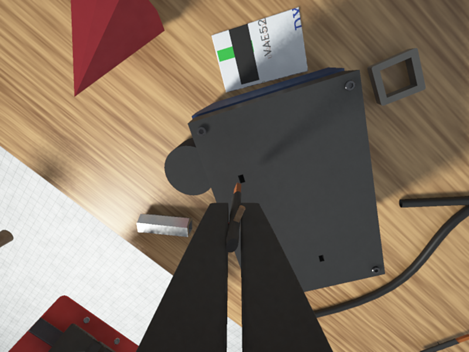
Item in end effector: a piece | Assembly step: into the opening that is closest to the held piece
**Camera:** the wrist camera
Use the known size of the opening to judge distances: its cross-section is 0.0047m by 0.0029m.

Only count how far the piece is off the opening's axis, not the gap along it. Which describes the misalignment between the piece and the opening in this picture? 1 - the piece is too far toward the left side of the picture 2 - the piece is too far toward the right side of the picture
1

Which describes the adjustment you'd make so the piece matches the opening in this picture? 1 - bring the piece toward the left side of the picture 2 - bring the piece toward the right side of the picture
2

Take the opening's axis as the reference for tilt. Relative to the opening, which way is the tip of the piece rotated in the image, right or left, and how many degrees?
Right, 2 degrees

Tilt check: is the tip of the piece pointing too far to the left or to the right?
right

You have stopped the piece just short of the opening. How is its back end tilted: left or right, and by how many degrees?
Left, 2°

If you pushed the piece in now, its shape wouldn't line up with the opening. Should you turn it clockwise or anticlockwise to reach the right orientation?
Turn it anticlockwise.
